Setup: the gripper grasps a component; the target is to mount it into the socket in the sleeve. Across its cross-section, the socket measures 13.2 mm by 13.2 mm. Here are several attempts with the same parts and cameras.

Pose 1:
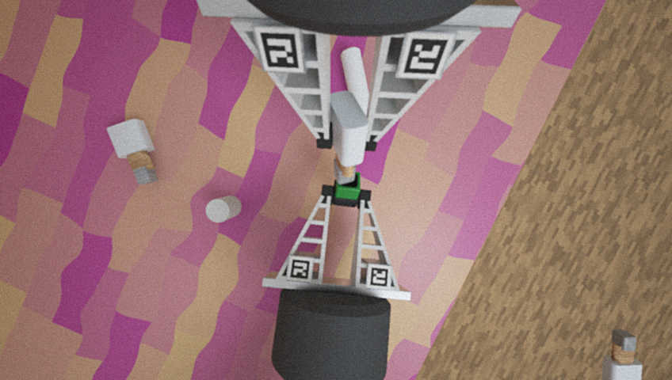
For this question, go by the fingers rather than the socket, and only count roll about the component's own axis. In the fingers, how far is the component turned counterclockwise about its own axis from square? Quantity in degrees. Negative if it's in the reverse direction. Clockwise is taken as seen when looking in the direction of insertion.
22
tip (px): x=343, y=176
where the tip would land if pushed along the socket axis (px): x=343, y=178
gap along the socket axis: 3.3 mm

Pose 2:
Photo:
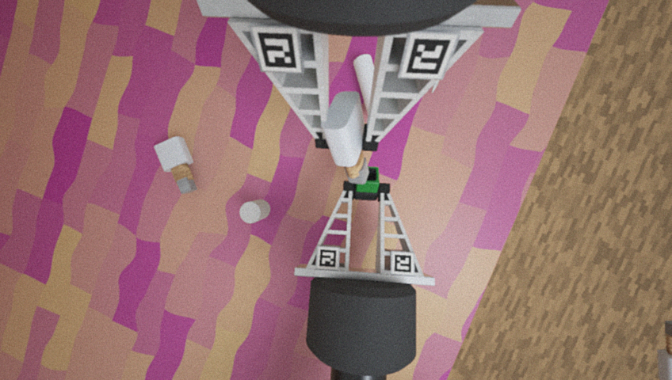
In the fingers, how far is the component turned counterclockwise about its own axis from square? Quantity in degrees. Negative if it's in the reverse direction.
-15
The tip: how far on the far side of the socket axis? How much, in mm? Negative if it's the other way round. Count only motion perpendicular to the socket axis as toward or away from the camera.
-14.0
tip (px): x=358, y=176
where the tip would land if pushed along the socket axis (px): x=357, y=186
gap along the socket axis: 12.4 mm

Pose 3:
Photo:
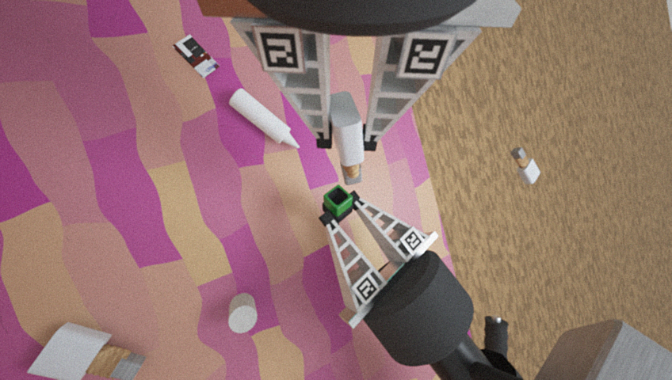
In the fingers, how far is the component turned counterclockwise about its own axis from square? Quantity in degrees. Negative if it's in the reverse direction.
15
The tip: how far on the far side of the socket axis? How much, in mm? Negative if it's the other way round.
3.6
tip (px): x=352, y=177
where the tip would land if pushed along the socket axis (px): x=350, y=193
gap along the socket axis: 20.6 mm

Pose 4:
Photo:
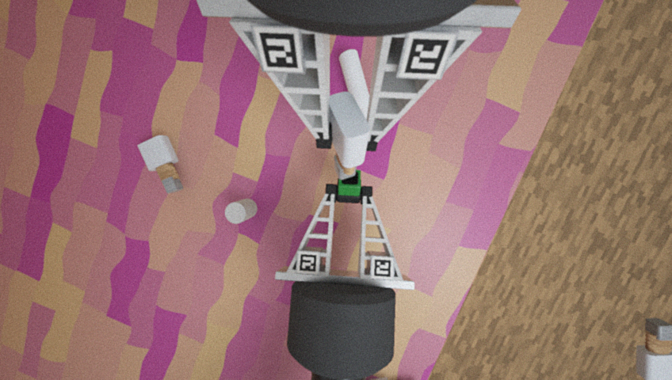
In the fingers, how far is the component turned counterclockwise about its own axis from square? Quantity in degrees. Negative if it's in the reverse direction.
24
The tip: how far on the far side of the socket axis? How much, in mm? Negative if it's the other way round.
-2.6
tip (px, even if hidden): x=344, y=170
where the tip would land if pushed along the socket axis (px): x=344, y=179
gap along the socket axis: 11.7 mm

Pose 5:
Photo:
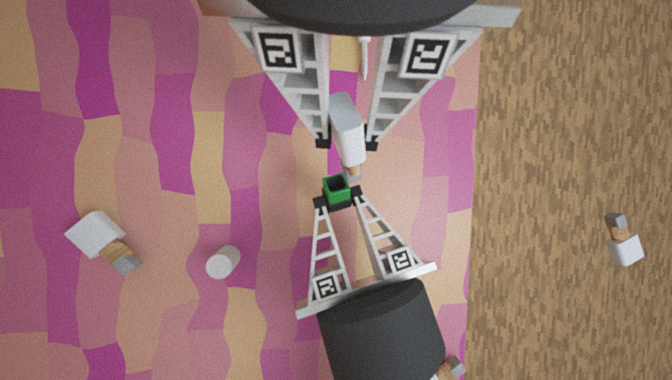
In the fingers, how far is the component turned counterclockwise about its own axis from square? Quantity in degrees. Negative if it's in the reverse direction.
21
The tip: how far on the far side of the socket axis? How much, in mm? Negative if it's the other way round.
4.1
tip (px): x=352, y=174
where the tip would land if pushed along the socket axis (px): x=352, y=178
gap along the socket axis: 4.8 mm

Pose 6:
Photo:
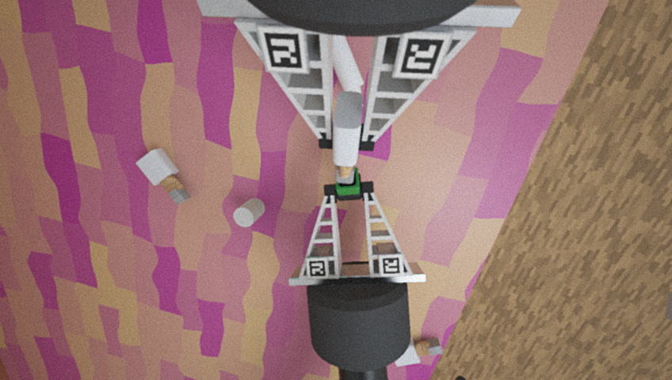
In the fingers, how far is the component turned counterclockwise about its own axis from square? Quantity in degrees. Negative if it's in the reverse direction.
-2
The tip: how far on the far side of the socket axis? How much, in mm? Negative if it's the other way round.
0.8
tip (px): x=344, y=176
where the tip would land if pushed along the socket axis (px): x=344, y=177
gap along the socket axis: 2.1 mm

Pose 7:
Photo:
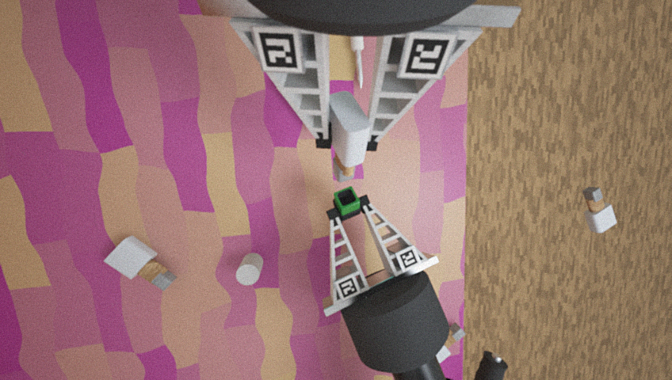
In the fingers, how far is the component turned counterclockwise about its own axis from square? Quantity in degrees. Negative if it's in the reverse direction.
26
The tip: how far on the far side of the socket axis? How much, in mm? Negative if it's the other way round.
4.5
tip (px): x=343, y=174
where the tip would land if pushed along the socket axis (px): x=344, y=192
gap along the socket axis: 28.9 mm
